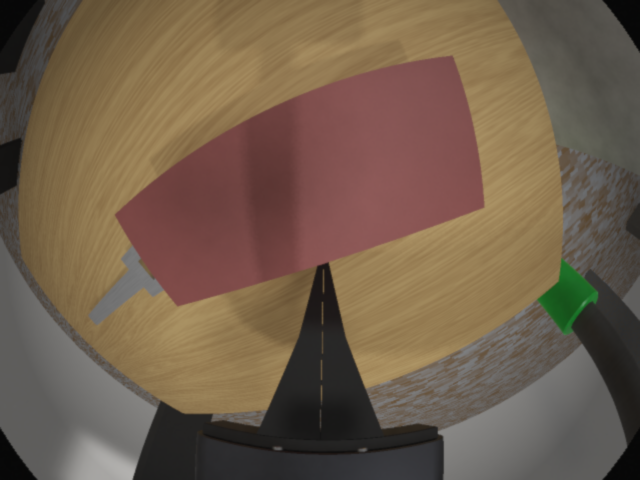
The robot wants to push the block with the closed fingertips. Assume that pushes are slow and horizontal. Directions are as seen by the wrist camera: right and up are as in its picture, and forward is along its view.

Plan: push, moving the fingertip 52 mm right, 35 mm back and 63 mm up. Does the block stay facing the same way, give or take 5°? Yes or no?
No
